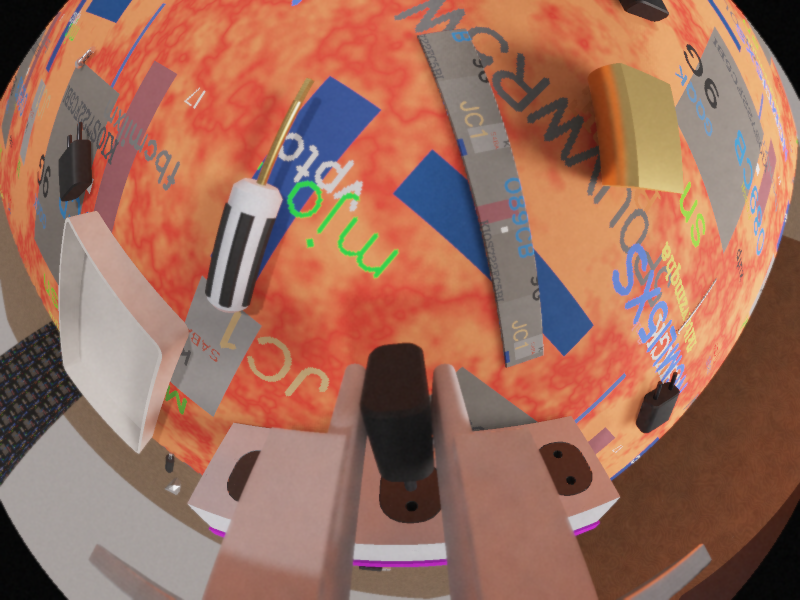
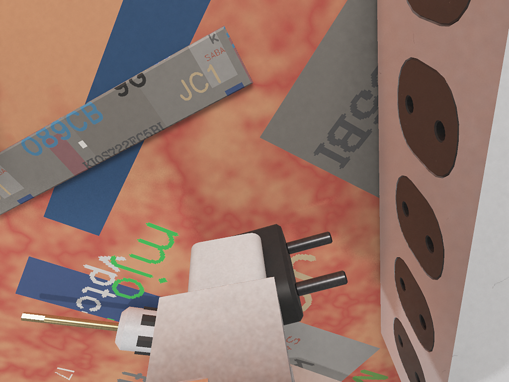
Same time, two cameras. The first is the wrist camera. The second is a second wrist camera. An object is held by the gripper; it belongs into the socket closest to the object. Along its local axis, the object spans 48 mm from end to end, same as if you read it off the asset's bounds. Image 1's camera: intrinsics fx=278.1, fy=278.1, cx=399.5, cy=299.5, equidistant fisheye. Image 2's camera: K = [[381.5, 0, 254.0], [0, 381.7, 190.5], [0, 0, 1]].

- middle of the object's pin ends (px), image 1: [410, 467]
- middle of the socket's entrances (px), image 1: [411, 489]
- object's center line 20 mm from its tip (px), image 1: [405, 435]
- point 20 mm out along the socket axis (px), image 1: [411, 467]
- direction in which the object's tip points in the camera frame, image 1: [0.12, 0.93, 0.35]
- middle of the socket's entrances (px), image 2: [416, 225]
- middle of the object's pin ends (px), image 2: [338, 255]
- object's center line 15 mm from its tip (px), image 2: [294, 267]
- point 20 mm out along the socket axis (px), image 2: [358, 237]
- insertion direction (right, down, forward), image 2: [0.98, -0.20, -0.04]
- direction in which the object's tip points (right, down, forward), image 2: [0.96, -0.27, -0.09]
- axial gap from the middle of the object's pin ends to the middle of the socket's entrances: 29 mm
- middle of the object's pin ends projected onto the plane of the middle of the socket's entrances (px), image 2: [424, 238]
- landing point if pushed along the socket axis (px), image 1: [410, 500]

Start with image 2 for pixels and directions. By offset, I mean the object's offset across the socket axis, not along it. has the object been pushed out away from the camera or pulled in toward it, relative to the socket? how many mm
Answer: pulled in toward the camera, 4 mm

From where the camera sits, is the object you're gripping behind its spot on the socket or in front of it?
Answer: In front

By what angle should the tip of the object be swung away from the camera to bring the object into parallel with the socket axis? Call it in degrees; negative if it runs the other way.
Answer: 4

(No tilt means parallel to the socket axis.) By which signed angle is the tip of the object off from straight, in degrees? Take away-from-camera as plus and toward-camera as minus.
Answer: -4°

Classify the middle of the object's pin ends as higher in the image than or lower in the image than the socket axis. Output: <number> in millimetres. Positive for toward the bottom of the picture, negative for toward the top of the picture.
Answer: 5
